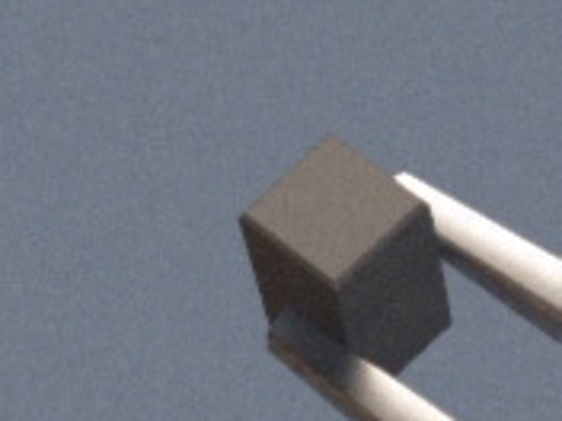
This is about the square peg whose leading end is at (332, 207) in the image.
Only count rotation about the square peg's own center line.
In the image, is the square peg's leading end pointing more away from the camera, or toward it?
toward
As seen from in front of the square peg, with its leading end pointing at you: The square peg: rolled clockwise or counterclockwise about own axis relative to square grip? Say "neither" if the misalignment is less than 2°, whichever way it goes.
clockwise
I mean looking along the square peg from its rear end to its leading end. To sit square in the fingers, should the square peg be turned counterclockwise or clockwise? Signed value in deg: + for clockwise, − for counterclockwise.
7
